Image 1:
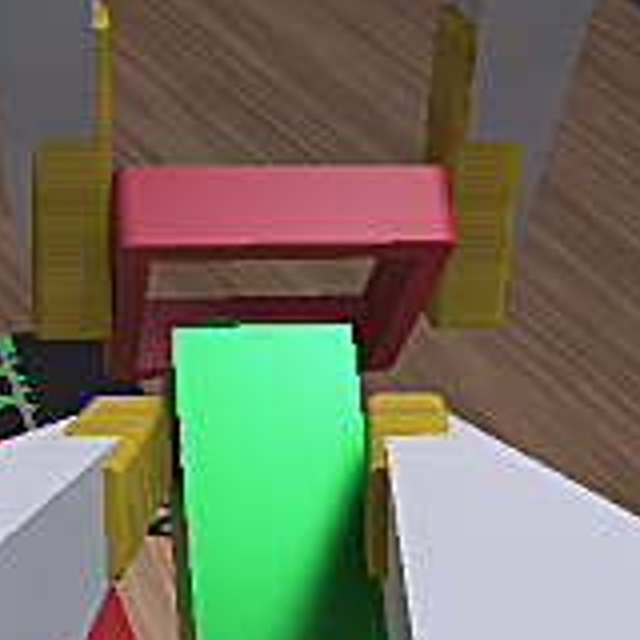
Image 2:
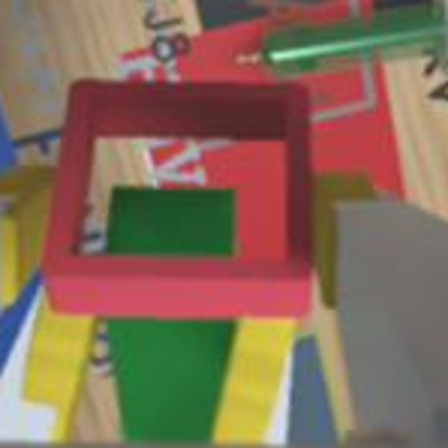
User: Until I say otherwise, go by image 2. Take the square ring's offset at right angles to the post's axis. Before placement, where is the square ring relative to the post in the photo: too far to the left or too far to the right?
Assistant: It's too far to the right.
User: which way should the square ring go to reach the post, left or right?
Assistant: left
